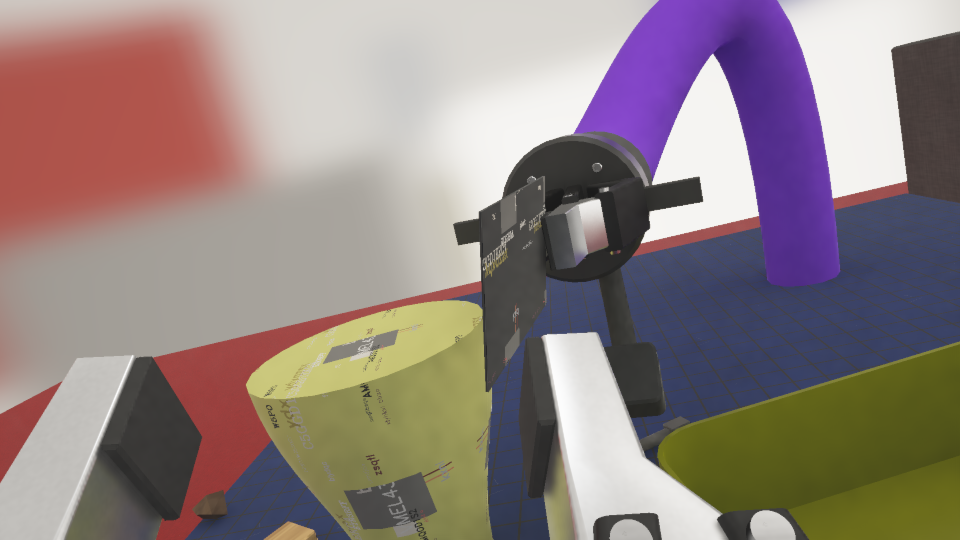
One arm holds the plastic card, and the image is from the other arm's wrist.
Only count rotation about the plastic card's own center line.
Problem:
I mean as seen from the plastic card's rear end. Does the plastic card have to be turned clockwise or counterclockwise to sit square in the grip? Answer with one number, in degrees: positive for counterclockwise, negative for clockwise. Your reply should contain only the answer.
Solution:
-11
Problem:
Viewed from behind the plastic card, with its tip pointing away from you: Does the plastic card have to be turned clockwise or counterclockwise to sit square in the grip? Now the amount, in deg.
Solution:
Clockwise, 11°
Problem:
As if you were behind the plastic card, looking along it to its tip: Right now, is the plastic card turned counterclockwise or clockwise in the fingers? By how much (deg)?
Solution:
Counterclockwise, 11°
